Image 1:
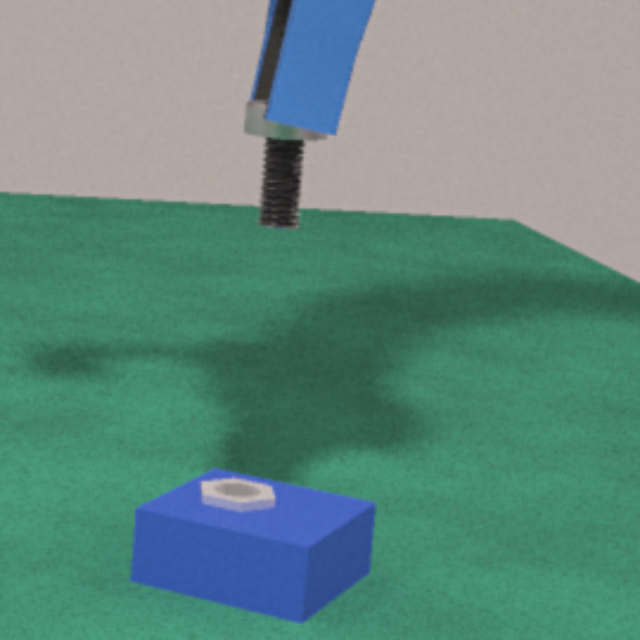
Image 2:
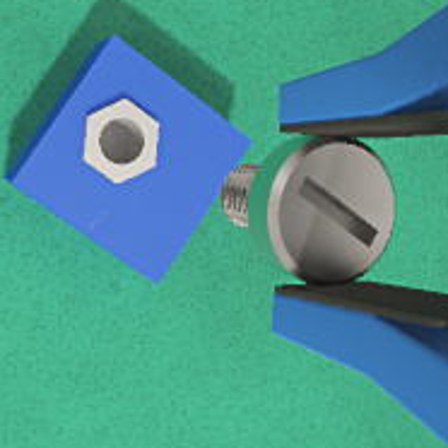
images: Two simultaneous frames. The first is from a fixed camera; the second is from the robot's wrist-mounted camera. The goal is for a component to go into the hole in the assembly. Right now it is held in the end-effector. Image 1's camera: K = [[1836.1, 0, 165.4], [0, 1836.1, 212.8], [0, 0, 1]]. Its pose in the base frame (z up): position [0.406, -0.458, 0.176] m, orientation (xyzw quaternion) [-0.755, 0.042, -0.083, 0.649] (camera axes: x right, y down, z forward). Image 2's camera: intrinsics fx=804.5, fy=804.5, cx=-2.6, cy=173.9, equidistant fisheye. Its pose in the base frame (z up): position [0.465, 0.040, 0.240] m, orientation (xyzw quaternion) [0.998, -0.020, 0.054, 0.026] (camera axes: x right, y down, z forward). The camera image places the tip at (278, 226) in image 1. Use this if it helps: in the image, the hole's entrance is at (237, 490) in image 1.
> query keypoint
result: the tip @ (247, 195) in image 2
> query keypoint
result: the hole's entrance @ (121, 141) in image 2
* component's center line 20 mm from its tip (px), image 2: (296, 204)
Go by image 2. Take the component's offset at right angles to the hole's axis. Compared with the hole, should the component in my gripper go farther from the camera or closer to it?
It should go closer to the camera.
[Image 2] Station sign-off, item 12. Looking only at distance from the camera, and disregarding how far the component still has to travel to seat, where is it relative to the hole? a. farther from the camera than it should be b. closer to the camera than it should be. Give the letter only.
a
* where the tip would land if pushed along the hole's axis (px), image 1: (255, 500)
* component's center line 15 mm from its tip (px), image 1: (282, 172)
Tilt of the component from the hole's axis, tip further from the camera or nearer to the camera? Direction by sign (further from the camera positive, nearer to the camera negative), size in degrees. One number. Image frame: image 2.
0
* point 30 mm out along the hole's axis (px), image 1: (245, 387)
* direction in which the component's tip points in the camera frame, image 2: [-0.11, -0.05, 0.99]
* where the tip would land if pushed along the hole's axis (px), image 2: (133, 174)
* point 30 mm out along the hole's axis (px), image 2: (154, 142)
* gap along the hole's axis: 77.8 mm
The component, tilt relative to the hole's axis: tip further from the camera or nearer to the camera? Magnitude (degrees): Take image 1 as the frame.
0°
